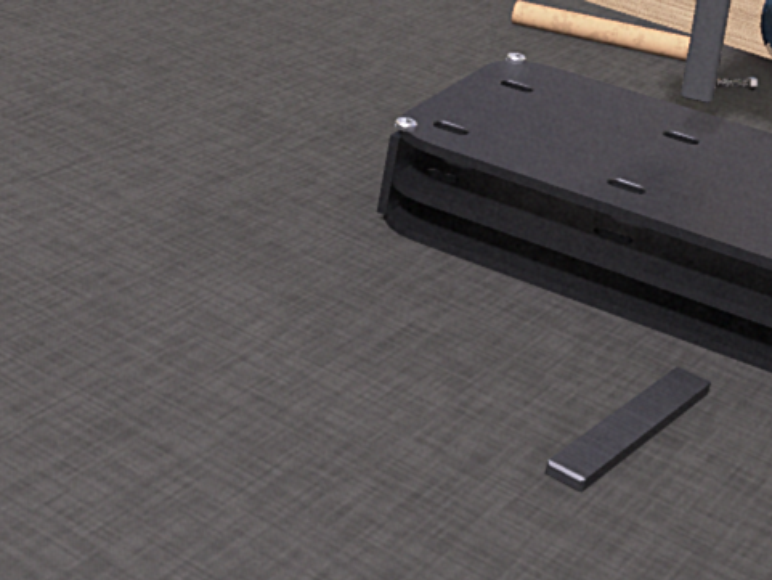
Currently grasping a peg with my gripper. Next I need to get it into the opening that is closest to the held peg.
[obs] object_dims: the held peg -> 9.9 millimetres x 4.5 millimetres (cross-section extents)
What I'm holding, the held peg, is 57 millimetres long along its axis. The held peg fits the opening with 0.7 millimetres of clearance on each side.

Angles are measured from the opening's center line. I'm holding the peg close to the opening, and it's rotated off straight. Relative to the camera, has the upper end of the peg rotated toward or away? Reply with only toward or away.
toward
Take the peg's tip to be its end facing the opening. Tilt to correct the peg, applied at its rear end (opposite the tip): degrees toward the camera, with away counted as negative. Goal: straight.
-8°
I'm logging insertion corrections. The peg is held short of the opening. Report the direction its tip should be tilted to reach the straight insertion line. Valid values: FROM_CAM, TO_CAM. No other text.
TO_CAM
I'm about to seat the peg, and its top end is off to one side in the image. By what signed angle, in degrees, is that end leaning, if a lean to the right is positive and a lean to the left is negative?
-6°
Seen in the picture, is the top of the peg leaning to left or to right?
left
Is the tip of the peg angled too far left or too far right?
Too far right
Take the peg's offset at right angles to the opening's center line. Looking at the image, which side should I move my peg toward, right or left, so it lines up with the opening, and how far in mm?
Left, 1.2 mm
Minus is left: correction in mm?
-1.2 mm
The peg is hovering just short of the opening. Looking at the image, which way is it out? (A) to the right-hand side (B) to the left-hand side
A
